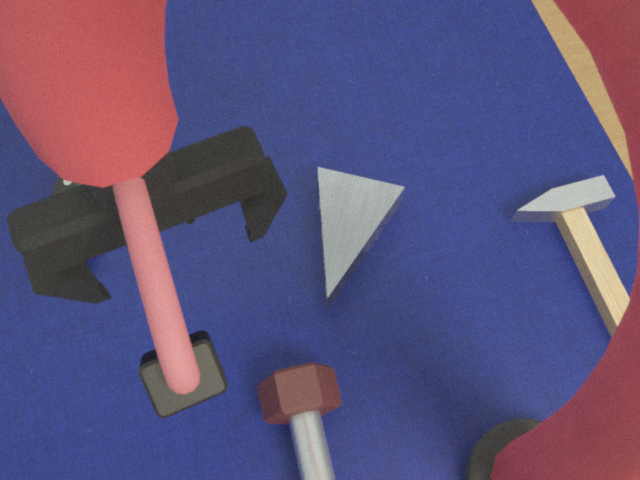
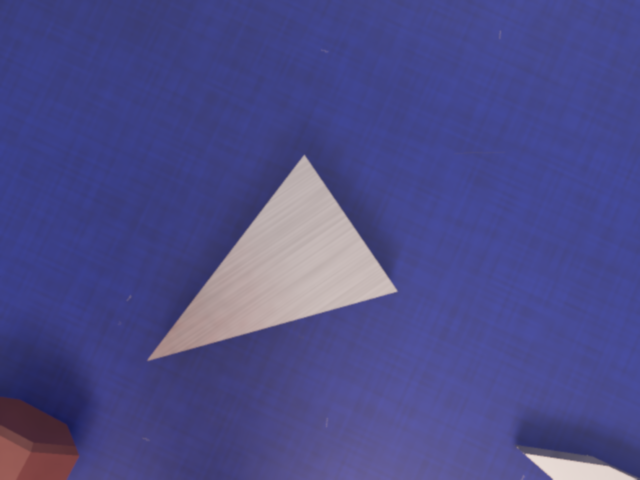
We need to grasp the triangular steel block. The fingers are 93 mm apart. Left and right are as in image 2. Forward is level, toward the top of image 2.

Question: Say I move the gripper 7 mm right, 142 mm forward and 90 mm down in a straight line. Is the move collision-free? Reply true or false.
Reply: true
